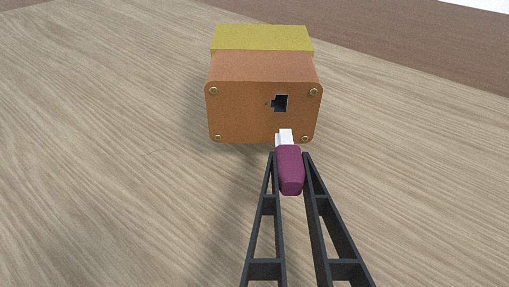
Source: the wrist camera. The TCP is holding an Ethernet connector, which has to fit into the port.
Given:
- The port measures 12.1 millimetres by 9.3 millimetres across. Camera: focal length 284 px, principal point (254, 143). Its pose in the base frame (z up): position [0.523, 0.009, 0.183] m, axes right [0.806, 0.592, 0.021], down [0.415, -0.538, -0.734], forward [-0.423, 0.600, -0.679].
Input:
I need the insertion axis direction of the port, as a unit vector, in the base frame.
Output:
[-0.60, 0.80, 0.00]
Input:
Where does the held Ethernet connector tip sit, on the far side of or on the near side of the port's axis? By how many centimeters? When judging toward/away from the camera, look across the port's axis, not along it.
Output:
1.49 cm to the far side
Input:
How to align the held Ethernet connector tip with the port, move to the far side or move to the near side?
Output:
near side
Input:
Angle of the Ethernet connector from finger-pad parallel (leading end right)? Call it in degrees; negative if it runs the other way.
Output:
0
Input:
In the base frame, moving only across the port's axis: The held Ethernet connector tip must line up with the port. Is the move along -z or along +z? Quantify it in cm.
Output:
1.47 cm +z
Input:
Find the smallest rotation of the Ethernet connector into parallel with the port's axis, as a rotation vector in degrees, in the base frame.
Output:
[1, 1, 0]
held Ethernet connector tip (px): (284, 136)
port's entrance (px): (280, 103)
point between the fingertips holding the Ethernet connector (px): (287, 160)
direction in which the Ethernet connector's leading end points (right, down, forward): [-0.01, -0.66, 0.75]
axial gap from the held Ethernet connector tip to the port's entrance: 1.18 cm
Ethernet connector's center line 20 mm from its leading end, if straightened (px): (287, 160)
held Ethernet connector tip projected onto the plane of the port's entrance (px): (282, 123)
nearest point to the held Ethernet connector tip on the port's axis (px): (282, 116)
